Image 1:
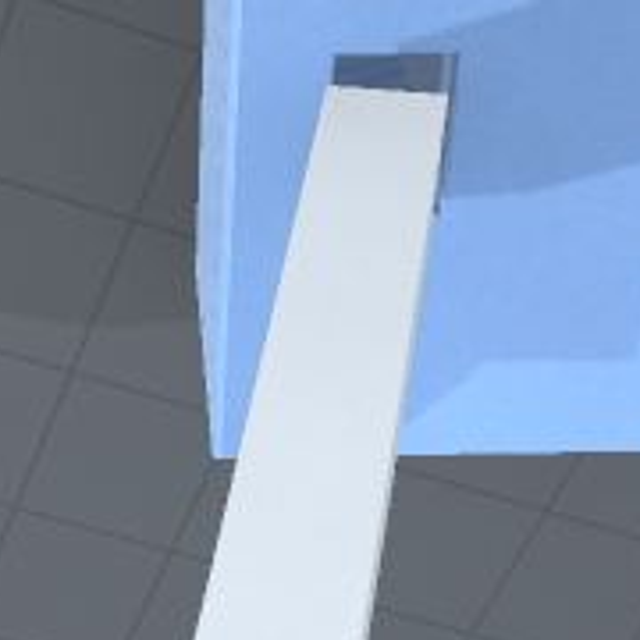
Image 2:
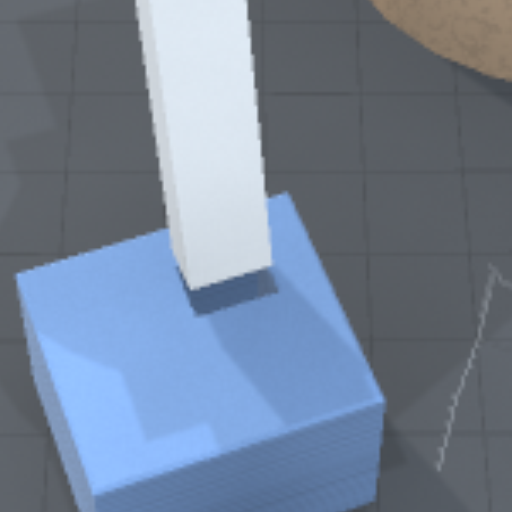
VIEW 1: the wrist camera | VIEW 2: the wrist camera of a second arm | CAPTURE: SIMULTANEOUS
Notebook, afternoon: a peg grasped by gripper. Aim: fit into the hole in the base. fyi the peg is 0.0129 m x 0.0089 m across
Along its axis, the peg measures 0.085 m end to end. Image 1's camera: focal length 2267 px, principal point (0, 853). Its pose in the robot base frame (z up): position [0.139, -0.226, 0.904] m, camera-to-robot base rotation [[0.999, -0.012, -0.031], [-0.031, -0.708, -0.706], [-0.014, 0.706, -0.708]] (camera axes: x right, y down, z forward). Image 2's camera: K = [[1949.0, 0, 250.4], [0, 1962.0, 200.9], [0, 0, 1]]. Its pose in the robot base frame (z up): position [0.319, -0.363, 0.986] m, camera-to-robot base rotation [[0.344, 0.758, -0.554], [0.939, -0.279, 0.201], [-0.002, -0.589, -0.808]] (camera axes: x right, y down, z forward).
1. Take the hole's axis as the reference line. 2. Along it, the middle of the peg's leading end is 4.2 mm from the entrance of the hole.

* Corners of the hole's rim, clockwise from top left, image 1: (335, 57), (459, 54), (440, 214), (323, 216)
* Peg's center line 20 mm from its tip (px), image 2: (209, 158)
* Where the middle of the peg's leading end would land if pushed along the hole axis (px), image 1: (373, 143)
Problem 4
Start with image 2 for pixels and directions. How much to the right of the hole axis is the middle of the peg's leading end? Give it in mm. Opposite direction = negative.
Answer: -1
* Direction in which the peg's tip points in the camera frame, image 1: [0.21, -0.70, 0.68]
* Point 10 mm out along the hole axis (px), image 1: (404, 203)
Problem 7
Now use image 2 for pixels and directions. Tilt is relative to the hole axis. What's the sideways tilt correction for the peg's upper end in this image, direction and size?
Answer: Right, 4°
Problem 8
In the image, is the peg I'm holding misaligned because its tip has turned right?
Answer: Yes
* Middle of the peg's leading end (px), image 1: (379, 170)
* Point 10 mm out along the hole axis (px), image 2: (227, 240)
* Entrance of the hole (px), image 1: (389, 137)
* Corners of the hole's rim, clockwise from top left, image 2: (176, 267), (258, 243), (279, 290), (196, 316)
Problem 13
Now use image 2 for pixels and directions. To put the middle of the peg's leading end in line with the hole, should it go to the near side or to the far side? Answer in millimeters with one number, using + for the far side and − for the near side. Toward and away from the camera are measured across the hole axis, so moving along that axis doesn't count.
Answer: -1
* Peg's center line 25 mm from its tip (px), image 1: (343, 352)
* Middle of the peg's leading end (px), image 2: (222, 258)
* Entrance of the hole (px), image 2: (227, 279)
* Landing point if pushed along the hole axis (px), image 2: (222, 273)
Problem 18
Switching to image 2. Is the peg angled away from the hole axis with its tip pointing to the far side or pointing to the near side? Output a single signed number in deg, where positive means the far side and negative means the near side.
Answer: -11
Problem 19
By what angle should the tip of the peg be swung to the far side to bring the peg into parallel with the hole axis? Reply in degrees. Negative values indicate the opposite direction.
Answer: 11
